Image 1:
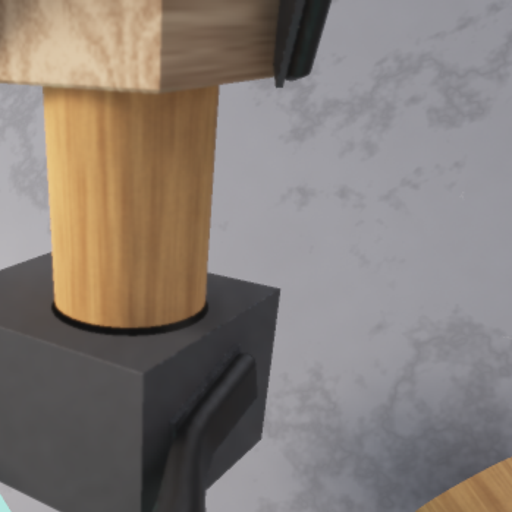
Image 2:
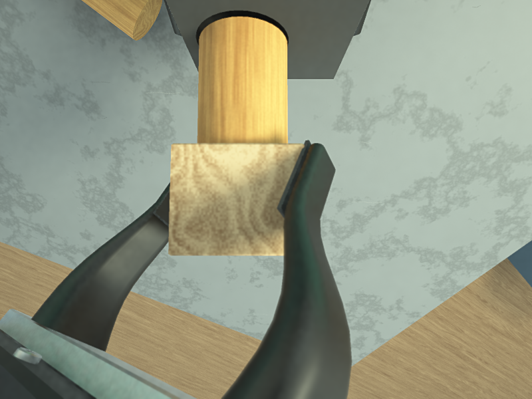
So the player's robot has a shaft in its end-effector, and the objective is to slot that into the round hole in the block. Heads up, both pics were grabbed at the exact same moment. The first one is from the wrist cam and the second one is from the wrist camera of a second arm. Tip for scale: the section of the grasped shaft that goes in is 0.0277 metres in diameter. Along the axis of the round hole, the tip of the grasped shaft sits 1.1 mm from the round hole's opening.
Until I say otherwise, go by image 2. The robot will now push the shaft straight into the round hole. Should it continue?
Yes. It's lined up and straight, so push it straight in.
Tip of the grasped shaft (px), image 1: (130, 298)
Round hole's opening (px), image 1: (129, 304)
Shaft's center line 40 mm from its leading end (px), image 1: (130, 49)
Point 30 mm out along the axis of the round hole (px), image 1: (130, 128)
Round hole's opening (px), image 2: (242, 42)
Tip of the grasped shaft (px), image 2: (243, 46)
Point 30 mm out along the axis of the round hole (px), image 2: (242, 134)
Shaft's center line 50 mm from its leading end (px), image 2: (242, 203)
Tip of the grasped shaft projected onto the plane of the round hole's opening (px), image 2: (243, 42)
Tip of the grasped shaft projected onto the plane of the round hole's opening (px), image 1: (130, 303)
